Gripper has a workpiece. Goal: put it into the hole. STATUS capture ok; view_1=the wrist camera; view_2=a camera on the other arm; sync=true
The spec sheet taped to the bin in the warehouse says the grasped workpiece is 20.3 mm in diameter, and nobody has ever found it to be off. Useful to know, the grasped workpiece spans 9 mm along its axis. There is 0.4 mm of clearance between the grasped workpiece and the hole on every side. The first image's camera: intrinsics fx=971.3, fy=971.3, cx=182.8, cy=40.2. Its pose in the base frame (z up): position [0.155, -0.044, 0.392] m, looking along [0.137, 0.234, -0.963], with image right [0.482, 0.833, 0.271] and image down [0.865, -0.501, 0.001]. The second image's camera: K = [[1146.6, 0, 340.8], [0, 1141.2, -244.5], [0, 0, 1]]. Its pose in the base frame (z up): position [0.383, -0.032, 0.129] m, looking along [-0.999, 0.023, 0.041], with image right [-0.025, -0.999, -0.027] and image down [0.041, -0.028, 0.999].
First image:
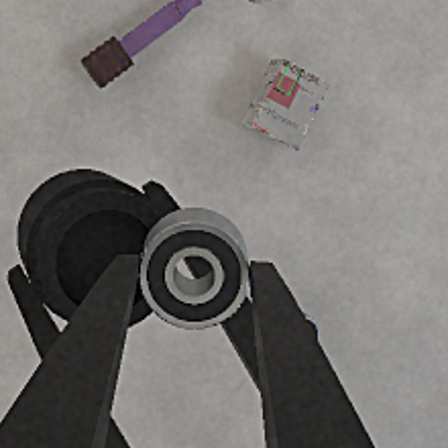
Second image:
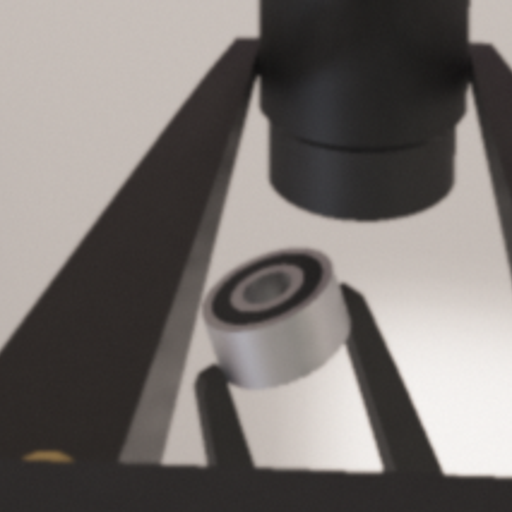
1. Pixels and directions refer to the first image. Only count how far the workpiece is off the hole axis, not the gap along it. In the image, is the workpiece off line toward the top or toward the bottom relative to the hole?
Toward the top
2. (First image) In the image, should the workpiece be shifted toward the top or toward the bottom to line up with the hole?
Toward the bottom
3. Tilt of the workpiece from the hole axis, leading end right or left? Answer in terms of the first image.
Right
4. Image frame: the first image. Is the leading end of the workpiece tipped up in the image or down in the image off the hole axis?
Up
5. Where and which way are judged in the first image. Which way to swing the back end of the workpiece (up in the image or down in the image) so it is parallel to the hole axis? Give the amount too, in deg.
Up, 9°
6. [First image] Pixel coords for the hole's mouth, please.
(107,261)
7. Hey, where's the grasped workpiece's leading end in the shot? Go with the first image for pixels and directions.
(194,259)
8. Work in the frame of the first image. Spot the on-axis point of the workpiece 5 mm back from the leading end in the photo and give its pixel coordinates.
(194,268)
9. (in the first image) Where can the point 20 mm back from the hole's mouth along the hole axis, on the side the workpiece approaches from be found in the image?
(124,279)
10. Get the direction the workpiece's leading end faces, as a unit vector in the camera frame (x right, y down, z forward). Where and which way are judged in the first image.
[0.03, -0.10, 0.99]
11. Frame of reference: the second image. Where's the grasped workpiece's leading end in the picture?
(267,287)
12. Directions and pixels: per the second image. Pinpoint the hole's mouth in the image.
(361,175)
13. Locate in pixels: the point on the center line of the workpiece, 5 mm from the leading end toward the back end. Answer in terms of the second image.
(277,318)
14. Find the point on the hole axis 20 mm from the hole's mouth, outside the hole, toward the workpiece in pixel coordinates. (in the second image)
(359,299)
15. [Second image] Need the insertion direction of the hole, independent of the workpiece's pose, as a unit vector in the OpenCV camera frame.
[0.01, -0.99, -0.11]
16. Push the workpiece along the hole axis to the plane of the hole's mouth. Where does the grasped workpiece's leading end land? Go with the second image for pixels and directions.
(268,190)
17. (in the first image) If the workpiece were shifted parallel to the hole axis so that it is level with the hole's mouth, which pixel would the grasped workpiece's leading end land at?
(177,247)
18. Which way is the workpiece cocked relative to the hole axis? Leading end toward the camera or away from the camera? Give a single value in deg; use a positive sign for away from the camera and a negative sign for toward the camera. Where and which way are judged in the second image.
1
